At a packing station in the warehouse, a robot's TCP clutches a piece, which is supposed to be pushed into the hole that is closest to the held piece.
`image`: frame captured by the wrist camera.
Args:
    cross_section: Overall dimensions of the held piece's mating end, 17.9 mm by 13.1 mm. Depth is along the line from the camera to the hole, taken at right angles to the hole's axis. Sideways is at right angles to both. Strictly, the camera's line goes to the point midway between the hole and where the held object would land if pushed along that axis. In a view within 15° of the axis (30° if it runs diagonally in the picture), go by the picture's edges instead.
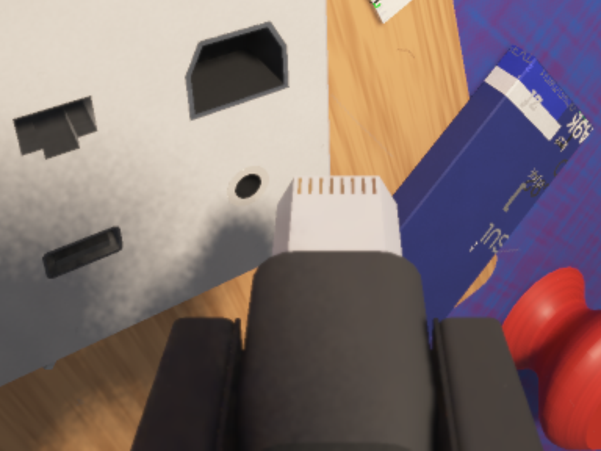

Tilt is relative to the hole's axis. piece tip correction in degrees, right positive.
-27
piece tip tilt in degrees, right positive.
27
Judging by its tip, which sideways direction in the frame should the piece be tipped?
Left
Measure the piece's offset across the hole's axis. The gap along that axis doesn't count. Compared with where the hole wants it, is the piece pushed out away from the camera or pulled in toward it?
Pushed out
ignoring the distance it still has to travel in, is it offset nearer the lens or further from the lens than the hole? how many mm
further from the lens, 5 mm
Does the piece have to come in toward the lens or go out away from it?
in
